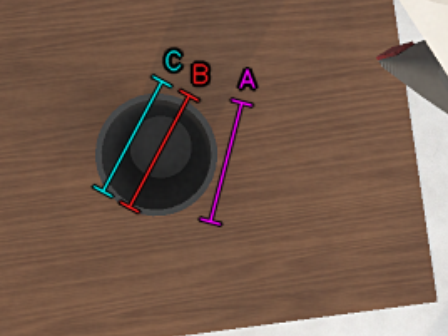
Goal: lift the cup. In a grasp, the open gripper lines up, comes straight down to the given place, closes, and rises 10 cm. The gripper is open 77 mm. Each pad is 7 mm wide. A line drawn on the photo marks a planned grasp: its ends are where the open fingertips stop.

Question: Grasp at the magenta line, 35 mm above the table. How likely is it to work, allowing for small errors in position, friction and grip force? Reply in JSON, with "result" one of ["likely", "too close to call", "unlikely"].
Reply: {"result": "unlikely"}
